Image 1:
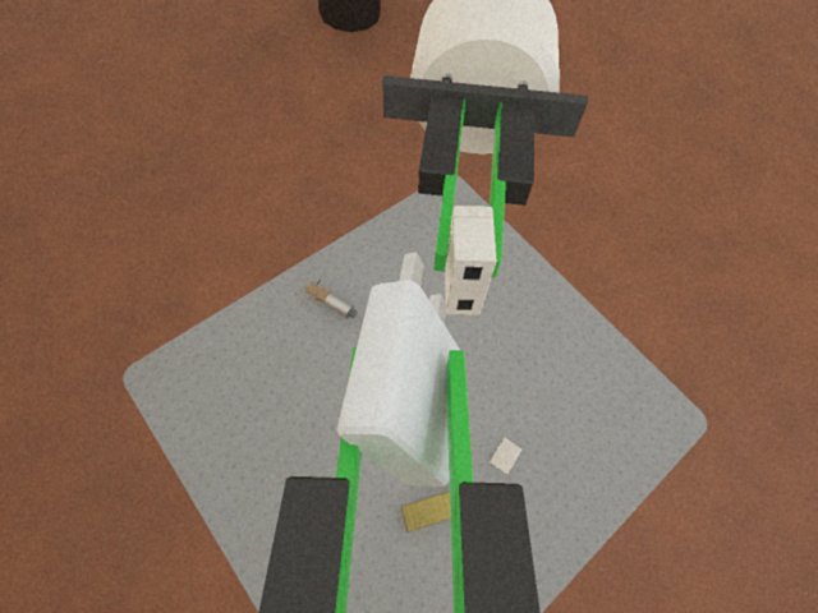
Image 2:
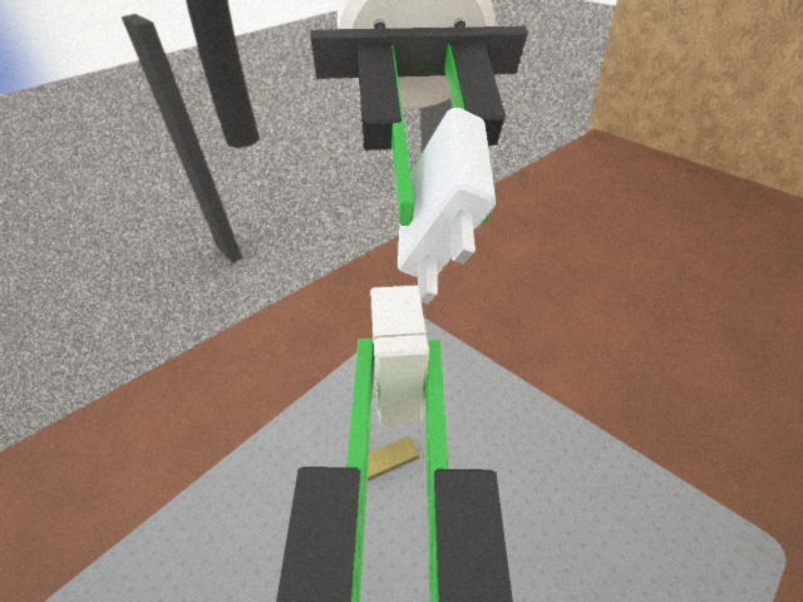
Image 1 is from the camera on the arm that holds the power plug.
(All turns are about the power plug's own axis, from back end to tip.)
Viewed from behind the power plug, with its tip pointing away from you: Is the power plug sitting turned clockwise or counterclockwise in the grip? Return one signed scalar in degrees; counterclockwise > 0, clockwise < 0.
24

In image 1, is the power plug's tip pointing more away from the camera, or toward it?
away
